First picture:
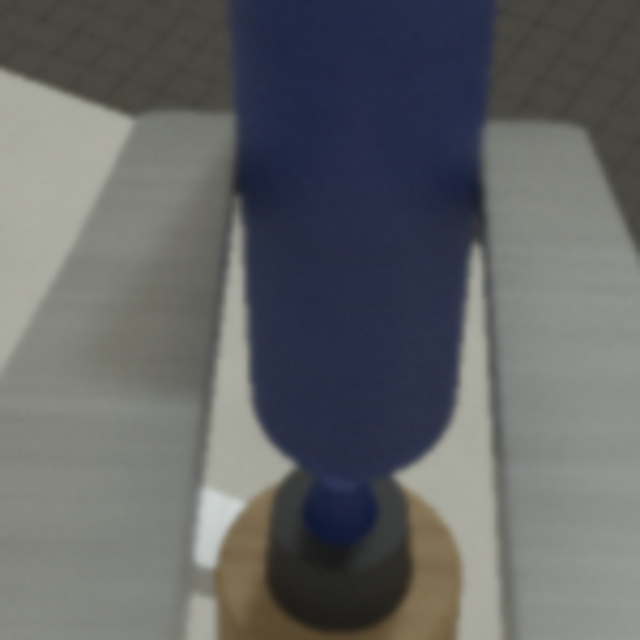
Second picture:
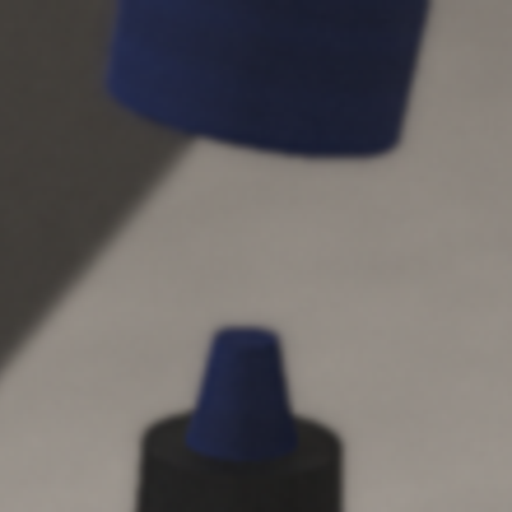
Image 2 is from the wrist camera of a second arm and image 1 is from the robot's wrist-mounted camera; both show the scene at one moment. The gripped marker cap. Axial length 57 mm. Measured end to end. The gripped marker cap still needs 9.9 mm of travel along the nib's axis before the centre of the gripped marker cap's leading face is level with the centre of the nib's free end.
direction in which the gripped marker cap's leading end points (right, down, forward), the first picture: [0.01, 0.50, 0.87]
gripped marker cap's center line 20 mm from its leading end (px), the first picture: (357, 237)
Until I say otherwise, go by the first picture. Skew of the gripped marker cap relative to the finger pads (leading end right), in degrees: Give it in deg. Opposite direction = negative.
+0.3
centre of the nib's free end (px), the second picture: (246, 335)
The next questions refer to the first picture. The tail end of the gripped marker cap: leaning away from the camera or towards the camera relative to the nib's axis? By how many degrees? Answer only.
towards, 9.1°
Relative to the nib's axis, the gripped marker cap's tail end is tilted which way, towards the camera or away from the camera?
towards
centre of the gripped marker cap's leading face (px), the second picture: (251, 117)
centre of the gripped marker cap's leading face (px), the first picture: (353, 387)
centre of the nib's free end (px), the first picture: (341, 470)
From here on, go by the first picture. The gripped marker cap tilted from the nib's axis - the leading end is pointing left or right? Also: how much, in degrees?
right, 0.3°
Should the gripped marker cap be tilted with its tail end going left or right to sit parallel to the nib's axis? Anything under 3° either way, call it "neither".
neither
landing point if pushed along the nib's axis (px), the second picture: (243, 331)
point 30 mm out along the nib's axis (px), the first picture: (348, 192)
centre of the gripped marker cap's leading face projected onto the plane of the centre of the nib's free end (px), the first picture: (351, 470)
